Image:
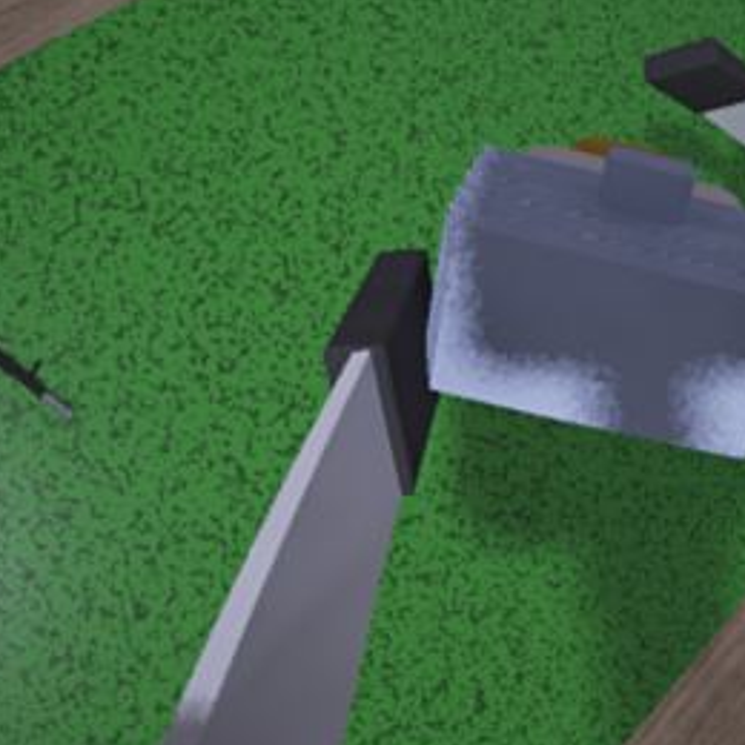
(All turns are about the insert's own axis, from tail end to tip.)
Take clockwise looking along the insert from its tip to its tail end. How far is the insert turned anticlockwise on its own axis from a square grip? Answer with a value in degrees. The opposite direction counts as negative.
16

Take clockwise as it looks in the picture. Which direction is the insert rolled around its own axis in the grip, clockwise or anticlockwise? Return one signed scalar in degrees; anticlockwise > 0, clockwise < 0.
-16

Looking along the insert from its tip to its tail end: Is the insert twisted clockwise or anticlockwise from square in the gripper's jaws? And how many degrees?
Anticlockwise, 16 deg

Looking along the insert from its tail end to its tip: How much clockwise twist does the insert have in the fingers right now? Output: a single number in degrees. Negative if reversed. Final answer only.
16
